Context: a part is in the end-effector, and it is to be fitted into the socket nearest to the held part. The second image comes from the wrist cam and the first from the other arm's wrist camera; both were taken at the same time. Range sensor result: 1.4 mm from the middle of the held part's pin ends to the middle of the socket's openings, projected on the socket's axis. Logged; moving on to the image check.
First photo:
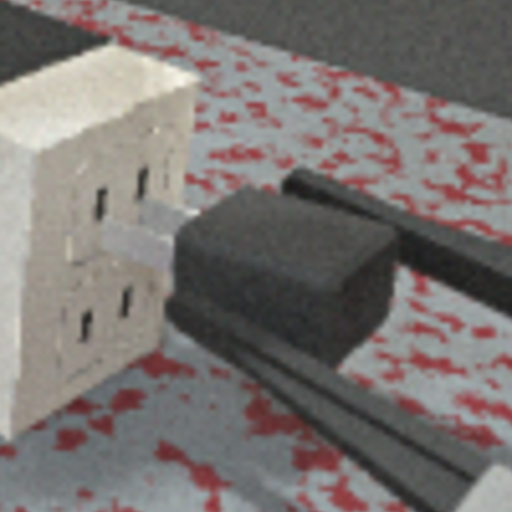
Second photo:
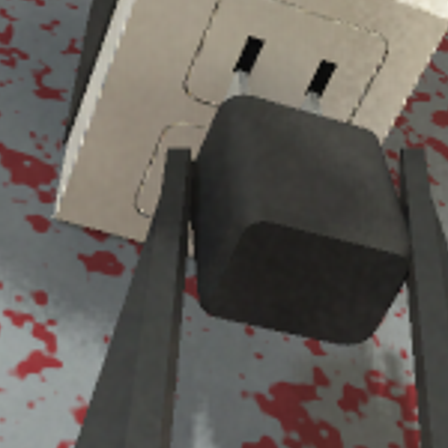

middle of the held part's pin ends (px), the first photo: (122, 221)
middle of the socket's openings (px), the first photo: (121, 194)
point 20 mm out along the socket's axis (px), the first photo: (209, 236)
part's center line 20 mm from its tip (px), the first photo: (216, 252)
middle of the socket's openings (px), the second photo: (285, 68)
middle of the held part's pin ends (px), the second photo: (270, 95)
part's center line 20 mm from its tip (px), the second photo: (284, 166)
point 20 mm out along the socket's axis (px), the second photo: (286, 144)
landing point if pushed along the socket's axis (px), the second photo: (270, 90)
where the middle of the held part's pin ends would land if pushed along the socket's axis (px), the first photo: (116, 218)
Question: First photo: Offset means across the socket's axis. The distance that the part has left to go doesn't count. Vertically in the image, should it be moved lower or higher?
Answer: Higher
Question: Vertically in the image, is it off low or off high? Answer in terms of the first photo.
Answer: Low
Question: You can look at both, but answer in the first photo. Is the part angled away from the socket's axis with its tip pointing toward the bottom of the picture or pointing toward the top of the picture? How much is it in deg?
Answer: 7 degrees down
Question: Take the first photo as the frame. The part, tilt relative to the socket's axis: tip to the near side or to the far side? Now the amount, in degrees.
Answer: 0 degrees
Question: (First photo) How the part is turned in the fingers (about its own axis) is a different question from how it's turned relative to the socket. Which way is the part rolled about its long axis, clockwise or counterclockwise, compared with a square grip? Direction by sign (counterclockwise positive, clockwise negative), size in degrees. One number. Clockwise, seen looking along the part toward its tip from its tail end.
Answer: -23
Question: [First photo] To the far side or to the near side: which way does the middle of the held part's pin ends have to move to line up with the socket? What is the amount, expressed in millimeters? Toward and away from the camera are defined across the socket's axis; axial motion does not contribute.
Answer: 2.4 mm to the near side
